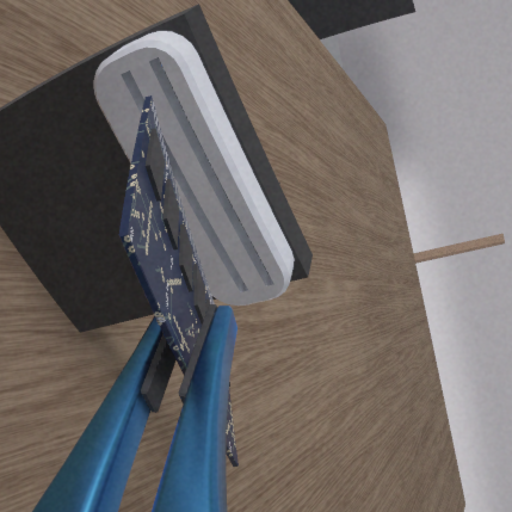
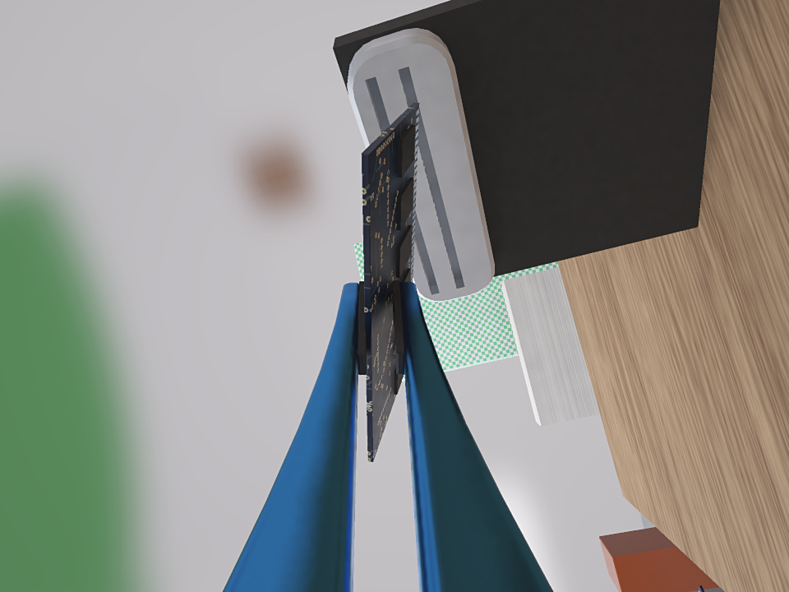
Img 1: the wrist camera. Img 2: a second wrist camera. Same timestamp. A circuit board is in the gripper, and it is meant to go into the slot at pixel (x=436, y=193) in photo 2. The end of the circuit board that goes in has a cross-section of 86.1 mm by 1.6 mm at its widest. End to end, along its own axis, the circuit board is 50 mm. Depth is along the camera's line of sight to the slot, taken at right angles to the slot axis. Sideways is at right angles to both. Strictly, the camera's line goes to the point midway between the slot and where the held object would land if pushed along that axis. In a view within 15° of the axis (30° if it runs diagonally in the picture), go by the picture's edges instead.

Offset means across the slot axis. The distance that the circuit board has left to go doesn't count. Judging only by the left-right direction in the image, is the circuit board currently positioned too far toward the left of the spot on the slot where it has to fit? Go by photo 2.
Yes
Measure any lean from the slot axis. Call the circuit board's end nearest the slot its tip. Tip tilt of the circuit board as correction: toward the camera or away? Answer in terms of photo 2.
As correction, the tip should be tilted 10° toward the camera.
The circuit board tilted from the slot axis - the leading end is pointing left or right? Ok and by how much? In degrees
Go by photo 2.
Right, 14 degrees
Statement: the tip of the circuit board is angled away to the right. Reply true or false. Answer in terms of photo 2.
true
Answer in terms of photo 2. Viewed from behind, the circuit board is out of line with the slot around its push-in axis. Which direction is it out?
Clockwise
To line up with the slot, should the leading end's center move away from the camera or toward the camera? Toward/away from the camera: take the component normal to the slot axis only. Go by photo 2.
Toward
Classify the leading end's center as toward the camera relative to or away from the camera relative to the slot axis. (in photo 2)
Away
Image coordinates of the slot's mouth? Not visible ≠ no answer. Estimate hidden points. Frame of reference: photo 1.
(187, 191)
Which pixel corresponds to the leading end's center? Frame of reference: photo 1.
(188, 233)
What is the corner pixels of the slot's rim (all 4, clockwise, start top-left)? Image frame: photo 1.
(121, 75), (130, 71), (248, 289), (240, 291)
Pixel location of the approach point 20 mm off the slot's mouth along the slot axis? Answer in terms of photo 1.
(167, 226)
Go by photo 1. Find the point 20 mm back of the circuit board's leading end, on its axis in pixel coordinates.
(188, 285)
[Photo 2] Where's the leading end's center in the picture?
(411, 246)
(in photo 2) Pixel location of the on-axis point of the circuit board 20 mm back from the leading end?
(397, 276)
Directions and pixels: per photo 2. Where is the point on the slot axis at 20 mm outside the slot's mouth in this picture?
(442, 223)
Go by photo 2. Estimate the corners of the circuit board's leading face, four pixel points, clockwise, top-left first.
(413, 110), (419, 110), (410, 350), (406, 350)
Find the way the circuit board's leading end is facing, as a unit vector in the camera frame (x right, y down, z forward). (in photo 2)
[0.23, -0.51, 0.83]
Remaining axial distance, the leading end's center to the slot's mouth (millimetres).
28.3 mm
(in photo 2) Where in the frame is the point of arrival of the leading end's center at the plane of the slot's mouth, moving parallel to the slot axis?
(406, 202)
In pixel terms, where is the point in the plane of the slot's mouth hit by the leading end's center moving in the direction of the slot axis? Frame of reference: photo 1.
(215, 182)
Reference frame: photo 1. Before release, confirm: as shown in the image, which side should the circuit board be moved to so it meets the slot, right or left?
Left
